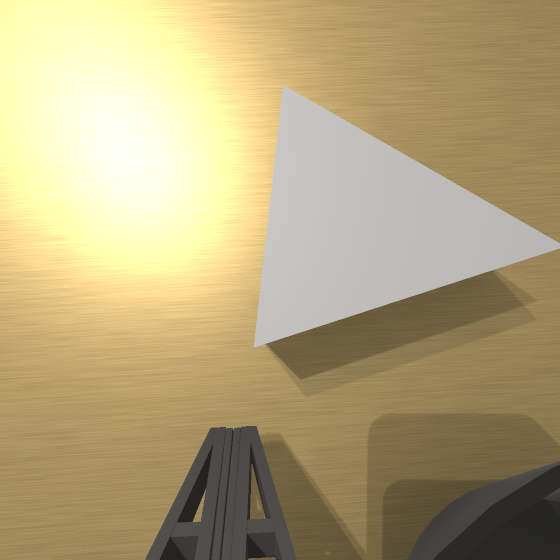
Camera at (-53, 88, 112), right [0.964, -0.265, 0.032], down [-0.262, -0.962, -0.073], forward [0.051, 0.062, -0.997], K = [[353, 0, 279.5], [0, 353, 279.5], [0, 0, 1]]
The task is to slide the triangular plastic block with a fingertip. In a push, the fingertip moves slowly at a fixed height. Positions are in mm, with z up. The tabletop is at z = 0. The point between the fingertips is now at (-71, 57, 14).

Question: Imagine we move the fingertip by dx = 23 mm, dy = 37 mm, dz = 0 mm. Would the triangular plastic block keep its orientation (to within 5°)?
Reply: No
